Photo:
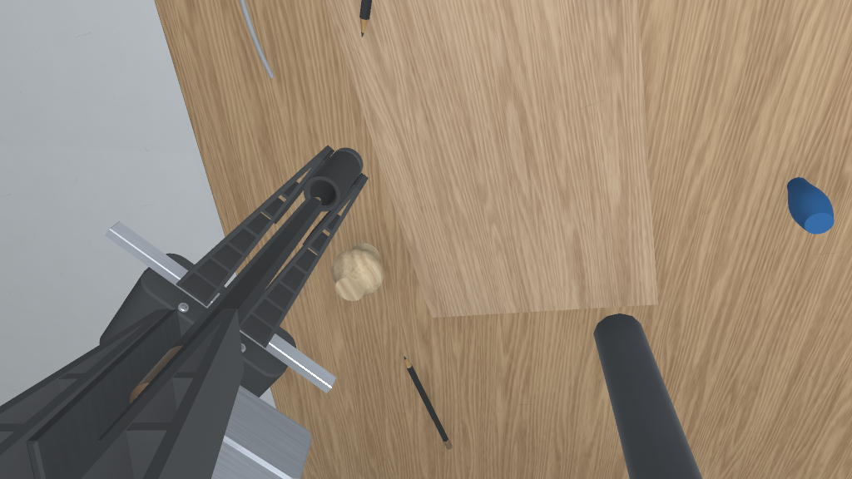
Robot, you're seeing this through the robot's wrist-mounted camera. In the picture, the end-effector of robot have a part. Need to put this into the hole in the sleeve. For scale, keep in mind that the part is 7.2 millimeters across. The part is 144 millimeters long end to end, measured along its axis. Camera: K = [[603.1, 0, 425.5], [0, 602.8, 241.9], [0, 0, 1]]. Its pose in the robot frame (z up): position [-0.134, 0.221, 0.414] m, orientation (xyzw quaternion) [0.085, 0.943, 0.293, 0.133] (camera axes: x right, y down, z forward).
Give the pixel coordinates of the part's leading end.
(319, 197)
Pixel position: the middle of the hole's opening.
(321, 194)
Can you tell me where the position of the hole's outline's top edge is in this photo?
(321, 181)
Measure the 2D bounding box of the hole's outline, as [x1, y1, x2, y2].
[309, 181, 334, 206]
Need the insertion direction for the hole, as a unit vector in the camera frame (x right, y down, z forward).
[0.13, -0.42, 0.90]
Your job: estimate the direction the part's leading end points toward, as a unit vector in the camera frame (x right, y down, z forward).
[0.01, -0.29, 0.96]
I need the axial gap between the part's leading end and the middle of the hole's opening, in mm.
1.1 mm
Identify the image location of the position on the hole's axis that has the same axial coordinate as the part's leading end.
(321, 195)
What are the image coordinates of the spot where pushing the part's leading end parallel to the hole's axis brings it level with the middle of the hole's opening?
(320, 196)
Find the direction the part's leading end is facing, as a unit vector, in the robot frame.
[0.25, 0.27, -0.93]
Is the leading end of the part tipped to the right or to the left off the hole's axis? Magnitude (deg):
Left, 7 deg
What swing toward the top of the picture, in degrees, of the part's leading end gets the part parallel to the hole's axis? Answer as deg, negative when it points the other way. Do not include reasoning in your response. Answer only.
8
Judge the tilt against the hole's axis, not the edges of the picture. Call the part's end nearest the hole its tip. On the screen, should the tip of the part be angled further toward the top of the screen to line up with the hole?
Yes
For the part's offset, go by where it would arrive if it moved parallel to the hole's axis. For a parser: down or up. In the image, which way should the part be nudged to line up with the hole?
up
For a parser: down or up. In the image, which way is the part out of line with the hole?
down
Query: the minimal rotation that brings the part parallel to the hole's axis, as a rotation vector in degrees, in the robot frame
[-6, 8, 1]
